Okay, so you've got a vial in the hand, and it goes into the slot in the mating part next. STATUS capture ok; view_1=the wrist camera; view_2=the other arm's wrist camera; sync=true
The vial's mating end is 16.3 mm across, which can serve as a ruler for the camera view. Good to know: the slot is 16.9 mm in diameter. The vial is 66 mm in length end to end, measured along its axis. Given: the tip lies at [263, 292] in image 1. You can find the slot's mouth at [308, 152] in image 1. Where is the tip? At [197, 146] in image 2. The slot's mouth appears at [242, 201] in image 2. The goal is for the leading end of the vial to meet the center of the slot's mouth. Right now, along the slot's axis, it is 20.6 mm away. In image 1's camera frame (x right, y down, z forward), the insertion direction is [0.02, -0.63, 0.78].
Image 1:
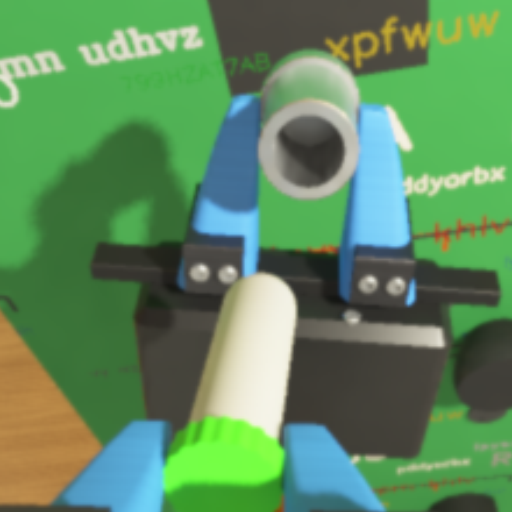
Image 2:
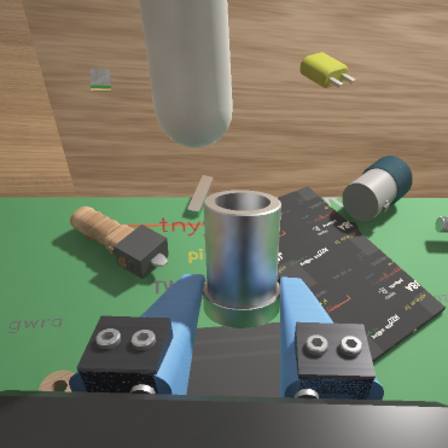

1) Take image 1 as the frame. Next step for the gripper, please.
Swing the vial's back end 3° right, pivoting on its tip. Move the vial 8.0 mm right and 26.0 mm to the near side. Then slide it straight in.
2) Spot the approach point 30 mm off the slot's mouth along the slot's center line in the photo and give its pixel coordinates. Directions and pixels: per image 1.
[307, 205]
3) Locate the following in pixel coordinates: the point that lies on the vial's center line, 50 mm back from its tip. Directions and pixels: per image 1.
[234, 427]
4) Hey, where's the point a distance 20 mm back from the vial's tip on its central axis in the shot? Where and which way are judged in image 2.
[187, 40]
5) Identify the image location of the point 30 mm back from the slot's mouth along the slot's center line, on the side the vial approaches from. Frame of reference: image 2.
[243, 91]
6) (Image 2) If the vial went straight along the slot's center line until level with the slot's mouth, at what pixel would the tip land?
[201, 233]
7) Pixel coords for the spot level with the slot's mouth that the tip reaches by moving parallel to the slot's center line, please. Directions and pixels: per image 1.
[267, 252]
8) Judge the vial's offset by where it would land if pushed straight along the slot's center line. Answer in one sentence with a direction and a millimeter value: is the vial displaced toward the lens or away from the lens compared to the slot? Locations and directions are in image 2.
It is displaced 24.8 mm toward the lens.
